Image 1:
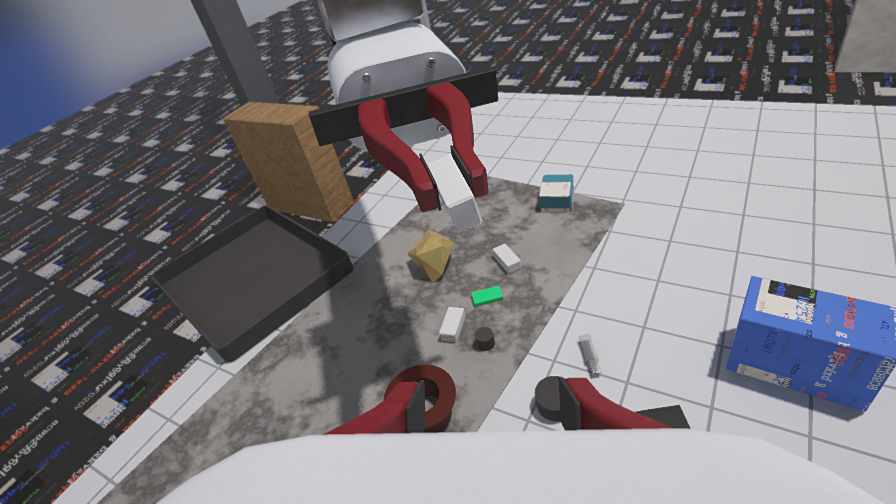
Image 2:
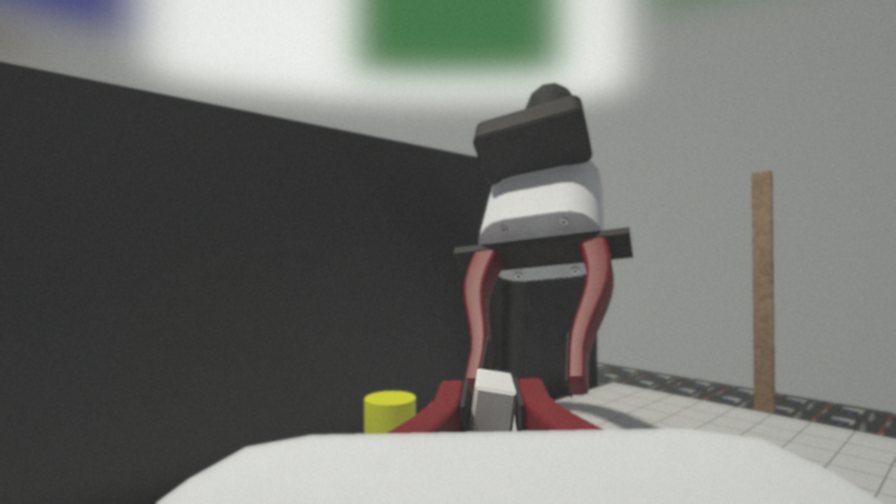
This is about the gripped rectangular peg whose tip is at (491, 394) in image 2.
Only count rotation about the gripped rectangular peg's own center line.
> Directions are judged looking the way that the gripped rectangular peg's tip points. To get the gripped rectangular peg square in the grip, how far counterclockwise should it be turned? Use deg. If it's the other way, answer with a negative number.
10
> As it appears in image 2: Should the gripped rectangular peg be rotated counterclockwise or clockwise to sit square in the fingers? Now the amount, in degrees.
counterclockwise, 10 deg
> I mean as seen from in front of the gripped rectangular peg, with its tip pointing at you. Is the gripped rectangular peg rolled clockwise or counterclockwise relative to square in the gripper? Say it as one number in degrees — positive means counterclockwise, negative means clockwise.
10
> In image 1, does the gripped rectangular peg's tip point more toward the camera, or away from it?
toward
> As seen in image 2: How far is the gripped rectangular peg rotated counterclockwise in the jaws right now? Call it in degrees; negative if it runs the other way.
-10
